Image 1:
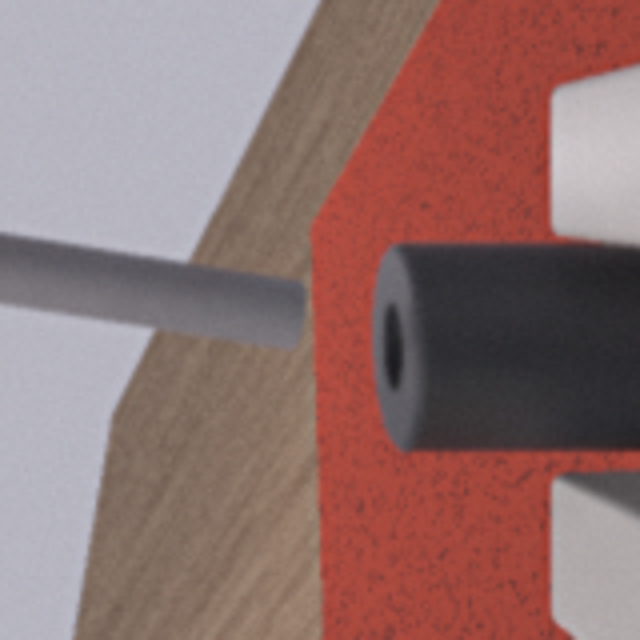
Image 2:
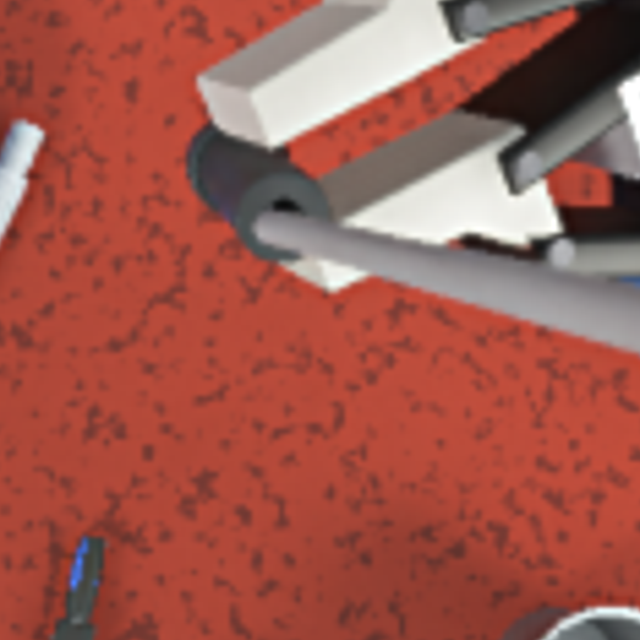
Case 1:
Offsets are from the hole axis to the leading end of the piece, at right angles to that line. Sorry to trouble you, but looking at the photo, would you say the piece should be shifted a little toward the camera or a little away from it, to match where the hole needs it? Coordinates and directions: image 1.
toward

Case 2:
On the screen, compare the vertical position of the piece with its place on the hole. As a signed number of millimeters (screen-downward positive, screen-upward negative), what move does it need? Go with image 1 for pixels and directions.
+2.0 mm

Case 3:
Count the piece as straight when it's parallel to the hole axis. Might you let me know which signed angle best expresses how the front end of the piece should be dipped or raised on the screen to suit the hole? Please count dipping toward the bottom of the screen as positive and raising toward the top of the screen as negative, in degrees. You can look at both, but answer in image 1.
-9°

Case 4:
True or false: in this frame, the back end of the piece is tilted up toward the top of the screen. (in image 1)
True

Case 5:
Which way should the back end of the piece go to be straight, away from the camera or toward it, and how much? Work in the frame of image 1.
Away from the camera, 7 degrees.

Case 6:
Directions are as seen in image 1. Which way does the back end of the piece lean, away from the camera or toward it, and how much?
Toward the camera, 7 degrees.

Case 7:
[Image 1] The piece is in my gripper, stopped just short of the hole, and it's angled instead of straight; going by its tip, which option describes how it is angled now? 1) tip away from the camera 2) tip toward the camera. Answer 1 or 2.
1
